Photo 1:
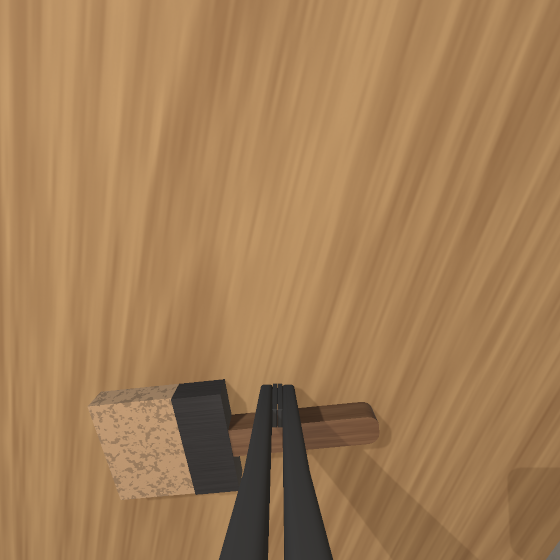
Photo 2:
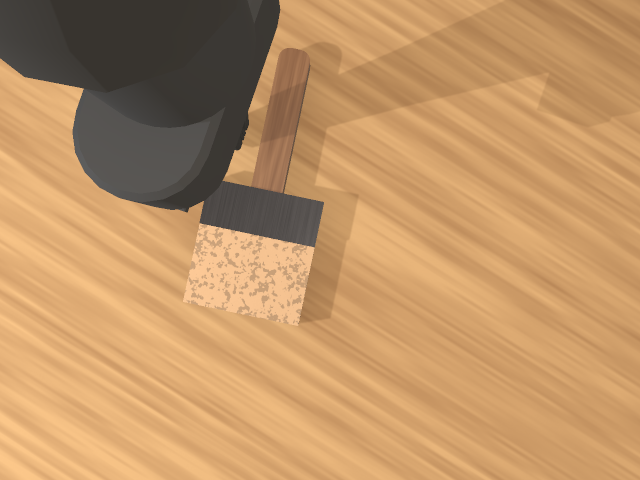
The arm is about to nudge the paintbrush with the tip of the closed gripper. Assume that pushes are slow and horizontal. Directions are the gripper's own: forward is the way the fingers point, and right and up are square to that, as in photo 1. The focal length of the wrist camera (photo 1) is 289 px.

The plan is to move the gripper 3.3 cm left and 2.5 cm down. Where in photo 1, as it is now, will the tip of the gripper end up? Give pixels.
(219, 427)

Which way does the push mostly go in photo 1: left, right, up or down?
left

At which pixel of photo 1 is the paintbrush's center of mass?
(211, 437)

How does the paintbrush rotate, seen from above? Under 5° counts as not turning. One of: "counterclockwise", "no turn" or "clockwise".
no turn
